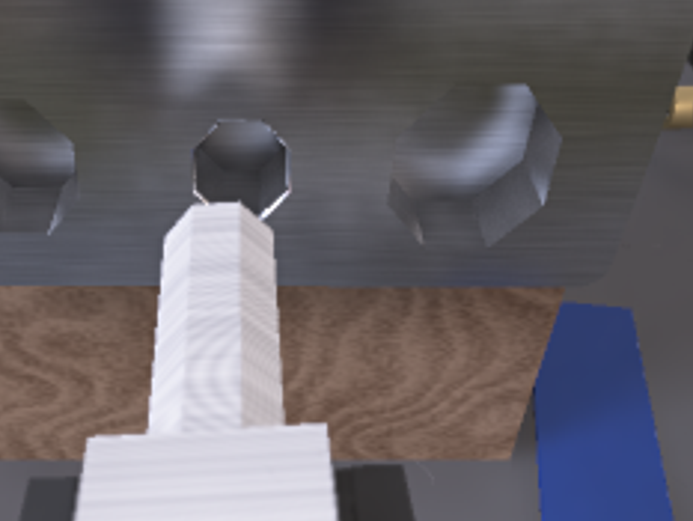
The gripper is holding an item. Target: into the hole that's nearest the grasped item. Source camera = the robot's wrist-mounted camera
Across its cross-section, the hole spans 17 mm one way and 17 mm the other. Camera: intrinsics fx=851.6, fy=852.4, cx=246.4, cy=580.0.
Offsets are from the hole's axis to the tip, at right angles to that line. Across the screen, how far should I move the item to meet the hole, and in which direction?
3.3 mm to the right
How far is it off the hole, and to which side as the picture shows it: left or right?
3.3 mm to the left
